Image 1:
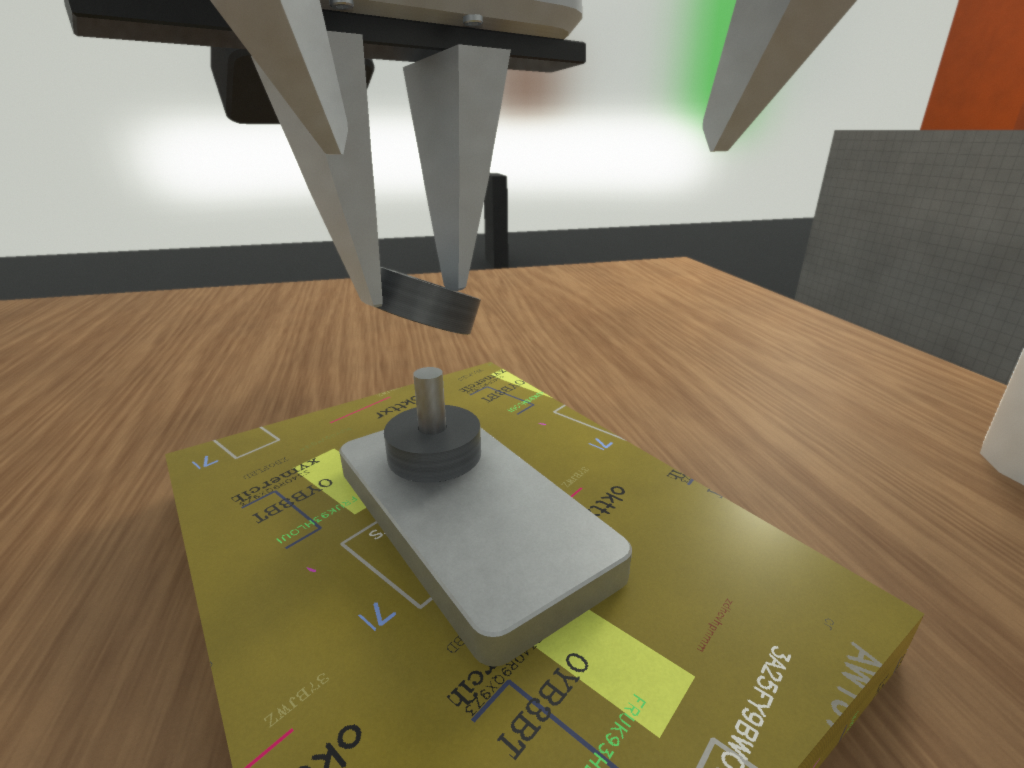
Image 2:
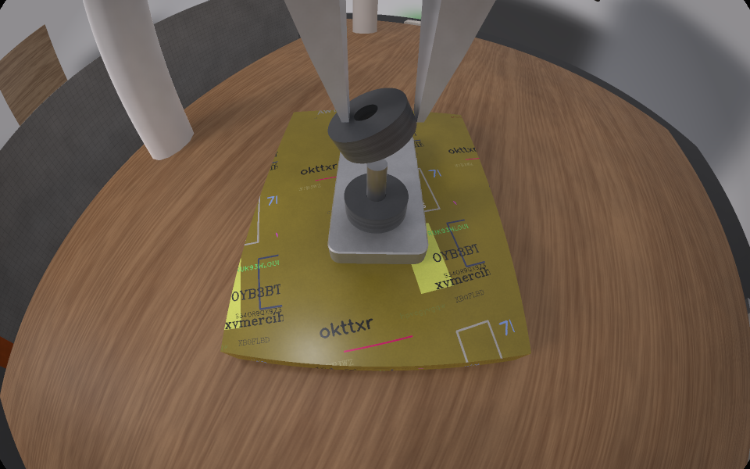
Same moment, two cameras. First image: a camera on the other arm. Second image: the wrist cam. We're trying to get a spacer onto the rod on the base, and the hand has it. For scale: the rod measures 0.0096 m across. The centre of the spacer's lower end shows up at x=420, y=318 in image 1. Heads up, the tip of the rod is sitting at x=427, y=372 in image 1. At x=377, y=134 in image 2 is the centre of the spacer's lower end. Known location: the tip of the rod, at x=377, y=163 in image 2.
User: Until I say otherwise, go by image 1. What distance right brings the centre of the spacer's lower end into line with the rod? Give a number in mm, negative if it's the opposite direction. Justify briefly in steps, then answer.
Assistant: Leading end at x=420, y=318, rod at x=427, y=372
Gap along the axis ≈ 18.1 mm
Pushed straight on, it lands at x=425, y=370
Its miss has a component of 2.7 px left
Scale that way ≈ 3.07 px/mm
Offset = 2.7 / 3.07 = 0.9 mm
Final answer: 0.9

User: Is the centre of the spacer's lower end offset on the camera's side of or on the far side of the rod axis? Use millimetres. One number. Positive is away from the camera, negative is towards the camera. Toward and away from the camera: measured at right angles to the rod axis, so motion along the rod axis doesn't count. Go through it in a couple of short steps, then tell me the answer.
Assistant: Image 1: leading end at x=420, y=318, rod at x=427, y=372
Image 2: leading end at x=377, y=134, rod at x=377, y=163
Let g be the gap along the axis, d the offset away from image 1's camera, and s the offset to the right in image 1
s ≈ -0.9 mm
In image 1 it looks 17.3 mm out along the axis: 0.91 g + 0.41 d = 17.3
In image 2 it looks 12.3 mm out along the axis: 0.75 g - 0.6 d + 0.27 s = 12.3
Solving: g = 18.2 mm, d = 1.8 mm
Final answer: 1.8

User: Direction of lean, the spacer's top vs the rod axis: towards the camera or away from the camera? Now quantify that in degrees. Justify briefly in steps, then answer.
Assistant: If it were straight, the spacer would be seen about 72° from end-on
It's seen about 85° from end-on
Its top leans 85 - 72 = 13° away from the camera, so its leading end points towards the camera
Final answer: away, 13 deg
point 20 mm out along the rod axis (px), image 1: x=423, y=314
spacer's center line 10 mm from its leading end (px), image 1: x=429, y=288
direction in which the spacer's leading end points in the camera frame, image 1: [-0.31, 0.94, 0.15]
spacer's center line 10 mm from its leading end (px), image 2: x=367, y=115
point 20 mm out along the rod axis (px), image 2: x=378, y=127
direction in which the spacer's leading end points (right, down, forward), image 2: [0.40, 0.48, 0.78]
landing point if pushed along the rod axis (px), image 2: x=377, y=167
